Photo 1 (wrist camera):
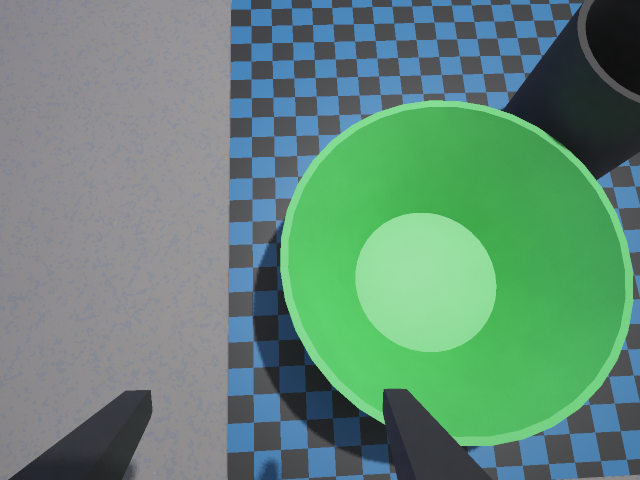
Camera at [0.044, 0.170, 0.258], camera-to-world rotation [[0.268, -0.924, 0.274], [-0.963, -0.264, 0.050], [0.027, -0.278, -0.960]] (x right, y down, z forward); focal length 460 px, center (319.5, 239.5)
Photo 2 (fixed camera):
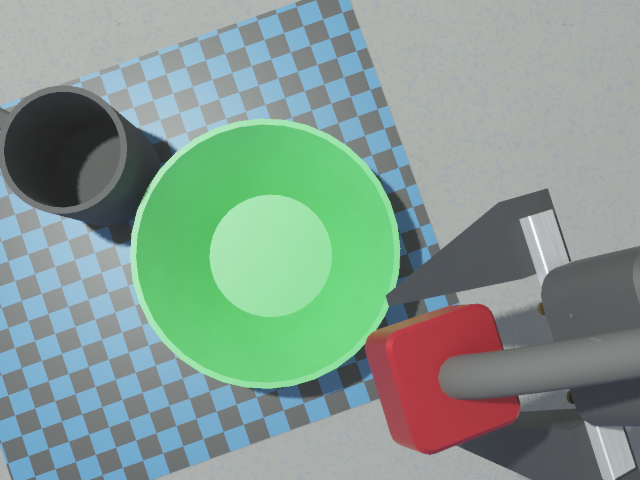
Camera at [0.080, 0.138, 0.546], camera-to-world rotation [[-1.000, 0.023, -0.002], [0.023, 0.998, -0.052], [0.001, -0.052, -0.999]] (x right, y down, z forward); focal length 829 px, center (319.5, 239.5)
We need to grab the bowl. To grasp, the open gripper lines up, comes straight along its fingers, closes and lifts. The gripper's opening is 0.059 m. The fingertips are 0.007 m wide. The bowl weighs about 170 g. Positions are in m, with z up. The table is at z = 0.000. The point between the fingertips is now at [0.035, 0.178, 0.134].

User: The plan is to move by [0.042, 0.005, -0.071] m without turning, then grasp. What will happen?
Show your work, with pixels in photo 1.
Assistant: Open fingertips: [230, 287] and [368, 287]
Their height above the table: 0.063 m
Way in: clear.
Between the pads: nothing. They close 0.002 m short of it.
Answer: The fingers miss it, and close on air.

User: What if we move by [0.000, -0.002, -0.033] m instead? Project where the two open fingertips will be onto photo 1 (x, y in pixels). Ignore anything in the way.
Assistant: [192, 396] and [374, 395]

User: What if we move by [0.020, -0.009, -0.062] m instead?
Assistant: [244, 345] and [392, 345]

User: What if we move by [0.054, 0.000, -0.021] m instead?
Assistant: [232, 230] and [410, 231]

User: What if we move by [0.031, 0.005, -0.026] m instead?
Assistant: [198, 296] and [377, 295]
